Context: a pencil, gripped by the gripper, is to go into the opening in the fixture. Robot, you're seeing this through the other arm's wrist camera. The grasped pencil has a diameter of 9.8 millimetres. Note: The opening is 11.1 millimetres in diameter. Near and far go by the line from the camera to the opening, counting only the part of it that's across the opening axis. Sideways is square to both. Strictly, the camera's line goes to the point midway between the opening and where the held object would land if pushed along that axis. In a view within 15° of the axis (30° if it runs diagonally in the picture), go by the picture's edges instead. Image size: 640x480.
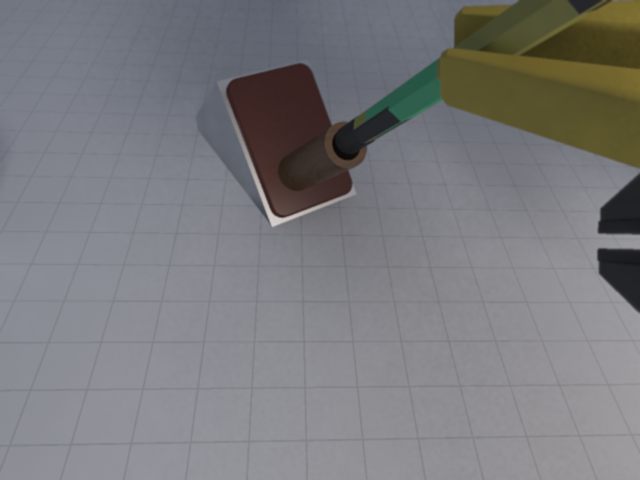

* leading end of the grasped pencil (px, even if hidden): [346, 141]
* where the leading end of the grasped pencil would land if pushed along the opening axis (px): [344, 142]
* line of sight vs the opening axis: 31 degrees
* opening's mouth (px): [346, 144]
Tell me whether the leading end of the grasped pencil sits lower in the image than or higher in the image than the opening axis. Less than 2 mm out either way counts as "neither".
neither
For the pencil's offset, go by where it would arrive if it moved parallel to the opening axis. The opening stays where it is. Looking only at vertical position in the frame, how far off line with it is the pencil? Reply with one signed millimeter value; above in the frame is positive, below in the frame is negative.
+1 mm
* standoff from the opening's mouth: 1 mm
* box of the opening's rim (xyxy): [331, 129, 360, 160]
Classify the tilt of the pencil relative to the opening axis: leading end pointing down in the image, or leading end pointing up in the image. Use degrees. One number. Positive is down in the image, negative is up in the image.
+2
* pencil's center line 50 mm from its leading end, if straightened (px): [436, 91]
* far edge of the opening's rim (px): [358, 138]
